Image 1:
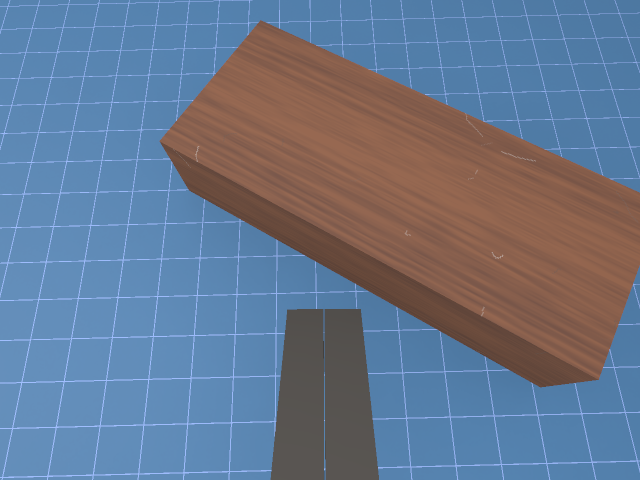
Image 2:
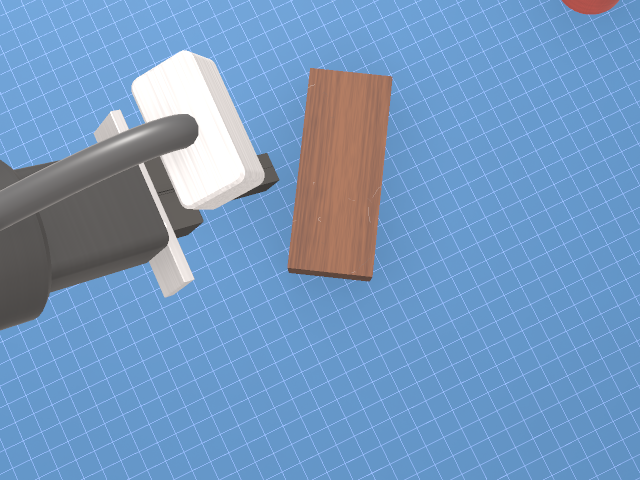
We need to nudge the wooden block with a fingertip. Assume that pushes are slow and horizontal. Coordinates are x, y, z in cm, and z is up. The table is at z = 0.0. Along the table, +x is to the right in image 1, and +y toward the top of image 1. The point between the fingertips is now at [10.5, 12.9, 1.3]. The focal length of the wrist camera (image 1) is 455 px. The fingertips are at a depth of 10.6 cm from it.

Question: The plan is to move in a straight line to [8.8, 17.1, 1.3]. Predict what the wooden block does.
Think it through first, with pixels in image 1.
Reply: The push goes from [324, 333] to [261, 174].
In image 1, it goes mostly up.
The center of mass is at [394, 195].
The push's line passes left of the center of mass.
Pushing up, left of the center of mass, turns it clockwise.
Answer: It slides, and turns clockwise by about 15° (seen from above).
